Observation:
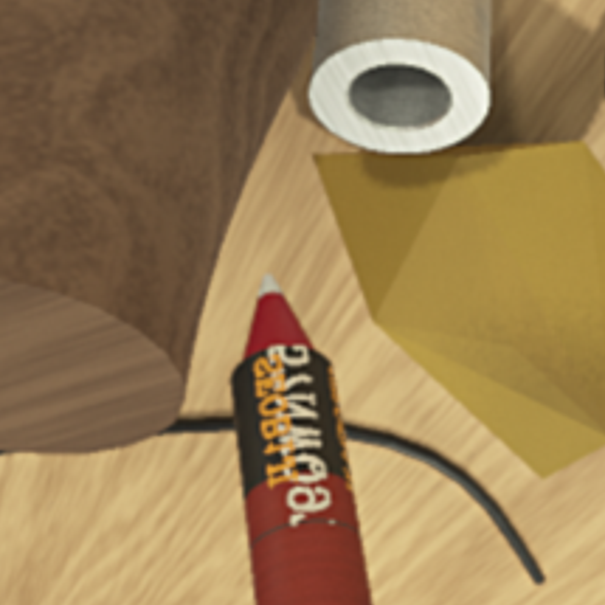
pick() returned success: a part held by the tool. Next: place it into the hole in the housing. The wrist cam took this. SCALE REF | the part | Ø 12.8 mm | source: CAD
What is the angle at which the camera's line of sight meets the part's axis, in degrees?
52 degrees

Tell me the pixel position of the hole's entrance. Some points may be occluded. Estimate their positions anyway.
x=398, y=98

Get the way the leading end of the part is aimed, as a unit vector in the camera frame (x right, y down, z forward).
[-0.10, -0.76, 0.65]

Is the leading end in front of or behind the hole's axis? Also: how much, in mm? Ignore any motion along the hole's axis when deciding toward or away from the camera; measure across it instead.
behind, 4.7 mm

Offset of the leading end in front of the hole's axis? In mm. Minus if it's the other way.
-4.7

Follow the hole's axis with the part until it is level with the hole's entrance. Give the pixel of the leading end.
x=287, y=110

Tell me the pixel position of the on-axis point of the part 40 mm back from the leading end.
x=307, y=555

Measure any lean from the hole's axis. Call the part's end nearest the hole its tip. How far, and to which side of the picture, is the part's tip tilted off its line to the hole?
12° to the left

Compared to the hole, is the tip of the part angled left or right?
Left.

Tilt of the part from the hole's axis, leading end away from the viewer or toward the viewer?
away

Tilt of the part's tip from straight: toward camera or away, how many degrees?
Away, 7°

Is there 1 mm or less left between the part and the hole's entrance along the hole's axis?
no

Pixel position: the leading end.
x=268, y=277

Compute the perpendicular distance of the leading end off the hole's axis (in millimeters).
15.6 mm
